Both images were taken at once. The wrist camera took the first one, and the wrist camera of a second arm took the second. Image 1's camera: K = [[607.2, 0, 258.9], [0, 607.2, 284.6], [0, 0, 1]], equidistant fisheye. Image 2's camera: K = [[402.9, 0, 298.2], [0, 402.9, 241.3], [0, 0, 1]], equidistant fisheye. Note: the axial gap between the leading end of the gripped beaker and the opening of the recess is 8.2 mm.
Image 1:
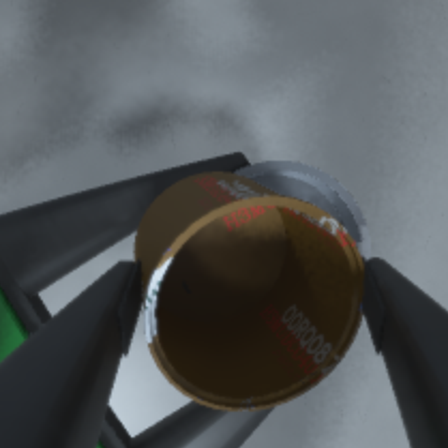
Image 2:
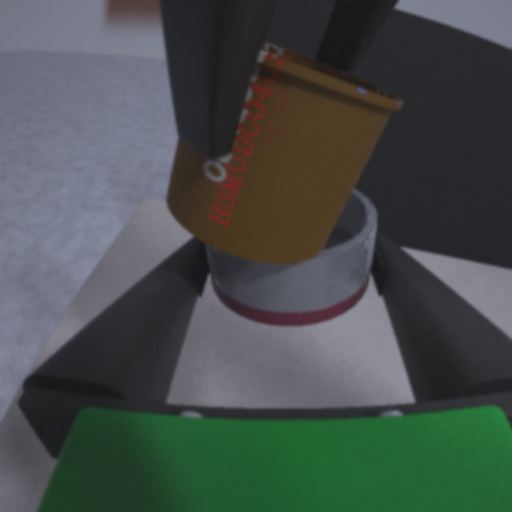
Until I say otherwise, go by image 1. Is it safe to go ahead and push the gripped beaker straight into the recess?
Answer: Not yet. Tilt the gripped beaker's tail end 13 degrees left and 16 degrees toward the top of the picture, pivoting on its leading end. Move the gripped beaker 20.5 mm right. Then push it straight in.
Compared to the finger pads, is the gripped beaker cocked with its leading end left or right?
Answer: Left
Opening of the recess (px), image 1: [280, 253]
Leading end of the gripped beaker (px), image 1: [213, 250]
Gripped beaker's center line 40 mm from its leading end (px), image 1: [256, 304]
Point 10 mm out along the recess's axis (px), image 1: [285, 254]
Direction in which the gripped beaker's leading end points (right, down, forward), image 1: [-0.31, -0.36, 0.88]
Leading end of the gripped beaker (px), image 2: [247, 213]
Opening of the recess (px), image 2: [289, 209]
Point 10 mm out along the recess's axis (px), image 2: [289, 181]
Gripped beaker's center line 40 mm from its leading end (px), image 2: [298, 74]
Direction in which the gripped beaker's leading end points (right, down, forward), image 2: [-0.35, 0.82, 0.46]
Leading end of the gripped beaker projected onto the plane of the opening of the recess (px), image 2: [249, 238]
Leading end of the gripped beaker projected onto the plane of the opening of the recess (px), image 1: [212, 249]
